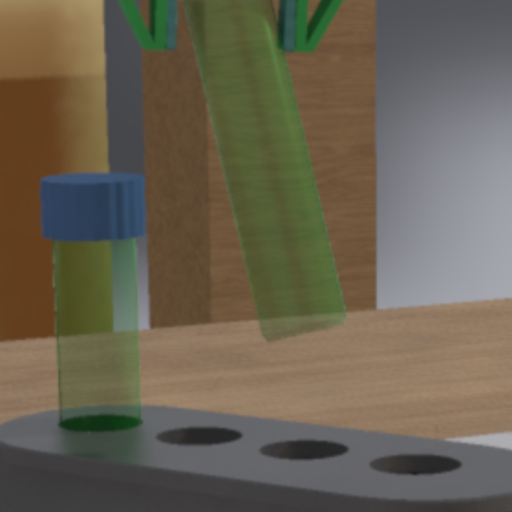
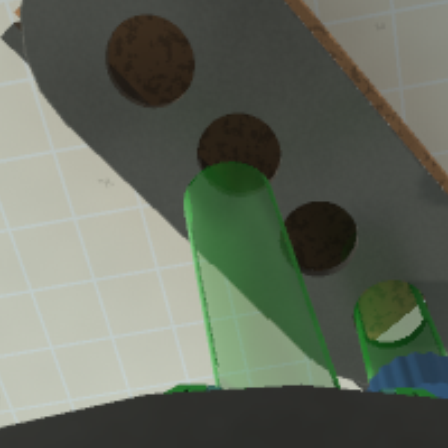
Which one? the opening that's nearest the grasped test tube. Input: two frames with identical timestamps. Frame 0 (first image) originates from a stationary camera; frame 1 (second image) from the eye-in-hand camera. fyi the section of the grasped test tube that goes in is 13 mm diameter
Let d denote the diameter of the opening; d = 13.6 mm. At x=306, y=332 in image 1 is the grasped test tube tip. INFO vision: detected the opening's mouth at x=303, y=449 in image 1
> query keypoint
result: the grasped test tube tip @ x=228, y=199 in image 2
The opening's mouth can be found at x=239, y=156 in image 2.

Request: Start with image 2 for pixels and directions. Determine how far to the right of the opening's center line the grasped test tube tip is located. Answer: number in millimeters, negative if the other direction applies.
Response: -1.1
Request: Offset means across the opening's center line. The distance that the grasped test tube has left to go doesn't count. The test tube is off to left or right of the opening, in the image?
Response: Left
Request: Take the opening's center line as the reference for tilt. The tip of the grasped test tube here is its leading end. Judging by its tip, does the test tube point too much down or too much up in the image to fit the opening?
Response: up
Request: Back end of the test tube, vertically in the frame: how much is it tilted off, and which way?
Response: 14°, down
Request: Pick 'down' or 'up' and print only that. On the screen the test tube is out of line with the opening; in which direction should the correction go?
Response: up
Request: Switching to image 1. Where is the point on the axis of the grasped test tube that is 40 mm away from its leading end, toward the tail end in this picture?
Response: x=244, y=72
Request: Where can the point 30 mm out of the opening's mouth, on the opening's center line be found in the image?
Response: x=301, y=252
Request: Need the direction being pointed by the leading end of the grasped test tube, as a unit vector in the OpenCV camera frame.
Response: [0.23, 0.97, 0.04]
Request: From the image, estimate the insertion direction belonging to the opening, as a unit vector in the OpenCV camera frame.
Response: [0.02, 0.97, 0.24]
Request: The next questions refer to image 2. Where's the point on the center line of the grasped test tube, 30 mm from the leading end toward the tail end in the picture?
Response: x=262, y=329
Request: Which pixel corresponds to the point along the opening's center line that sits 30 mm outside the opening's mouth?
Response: x=231, y=211
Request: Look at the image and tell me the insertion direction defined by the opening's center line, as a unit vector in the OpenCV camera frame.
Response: [-0.04, -0.47, 0.88]
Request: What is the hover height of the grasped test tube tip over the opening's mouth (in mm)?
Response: 17.5 mm
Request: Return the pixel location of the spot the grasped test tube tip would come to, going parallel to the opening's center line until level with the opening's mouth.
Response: x=232, y=168
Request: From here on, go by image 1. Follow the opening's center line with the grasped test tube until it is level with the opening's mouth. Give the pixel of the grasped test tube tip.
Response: x=307, y=446
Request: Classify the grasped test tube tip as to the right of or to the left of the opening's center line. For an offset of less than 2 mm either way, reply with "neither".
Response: neither
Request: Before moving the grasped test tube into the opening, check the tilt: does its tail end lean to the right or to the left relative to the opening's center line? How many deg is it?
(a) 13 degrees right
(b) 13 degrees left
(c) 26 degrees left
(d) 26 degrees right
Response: b
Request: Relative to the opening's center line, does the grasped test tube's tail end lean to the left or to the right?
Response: left
